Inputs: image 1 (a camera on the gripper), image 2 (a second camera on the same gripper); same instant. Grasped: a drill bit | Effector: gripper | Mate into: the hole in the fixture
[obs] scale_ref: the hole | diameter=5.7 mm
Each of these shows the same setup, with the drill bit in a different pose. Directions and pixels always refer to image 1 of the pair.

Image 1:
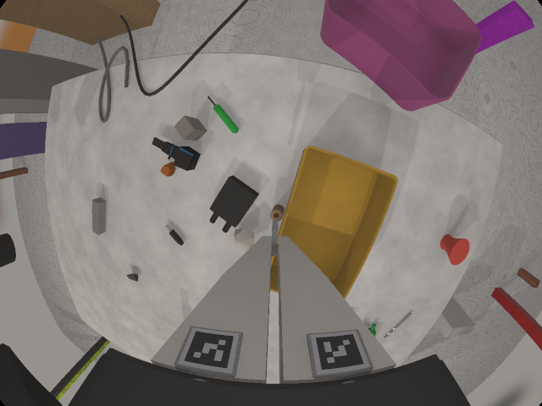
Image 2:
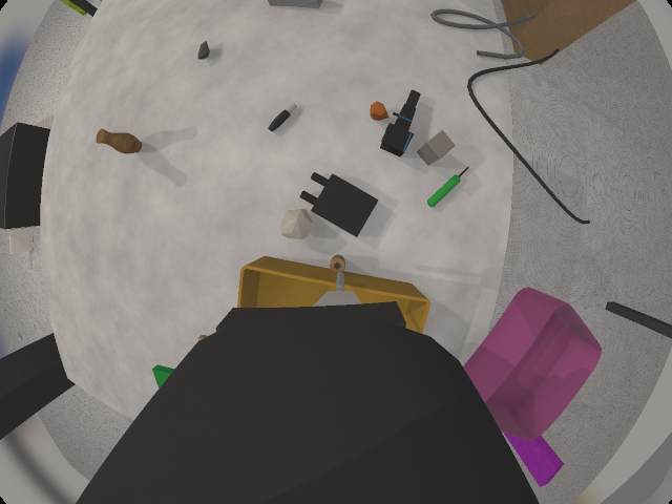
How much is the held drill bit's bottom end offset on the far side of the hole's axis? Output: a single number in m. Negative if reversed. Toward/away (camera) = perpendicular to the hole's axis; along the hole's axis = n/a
-0.0030
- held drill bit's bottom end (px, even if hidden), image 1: (275, 221)
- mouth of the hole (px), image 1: (276, 215)
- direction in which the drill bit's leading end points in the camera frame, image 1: [0.02, -0.25, 0.97]

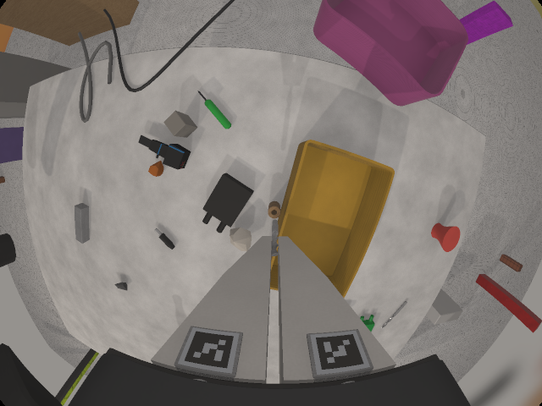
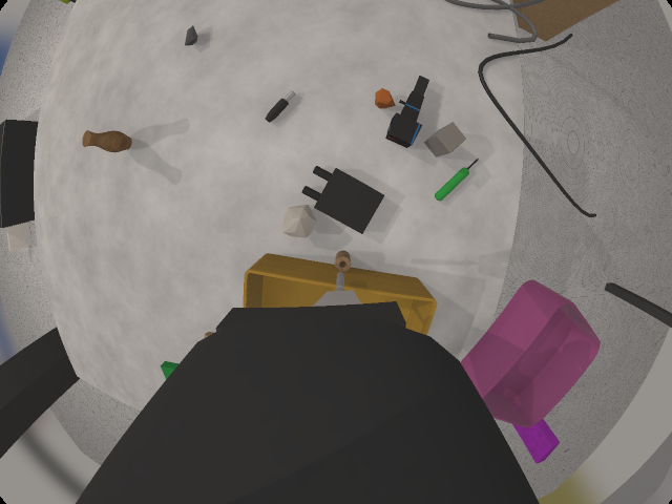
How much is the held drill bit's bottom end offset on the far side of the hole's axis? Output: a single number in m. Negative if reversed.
0.0021
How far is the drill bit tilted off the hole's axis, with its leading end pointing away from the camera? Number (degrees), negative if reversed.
0
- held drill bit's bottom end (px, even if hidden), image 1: (275, 221)
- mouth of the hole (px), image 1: (274, 212)
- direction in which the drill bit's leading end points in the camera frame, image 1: [0.02, -0.25, 0.97]

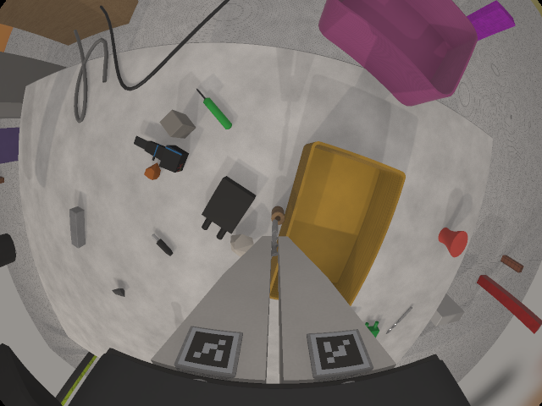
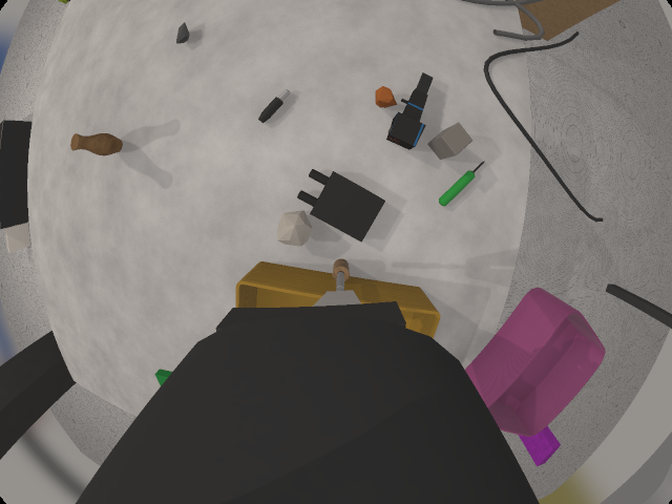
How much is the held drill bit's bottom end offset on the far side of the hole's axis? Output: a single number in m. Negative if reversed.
0.0001
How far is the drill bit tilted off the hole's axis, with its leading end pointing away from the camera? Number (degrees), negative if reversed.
0
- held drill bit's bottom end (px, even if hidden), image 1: (275, 221)
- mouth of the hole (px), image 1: (278, 218)
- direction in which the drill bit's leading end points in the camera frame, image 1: [0.02, -0.25, 0.97]
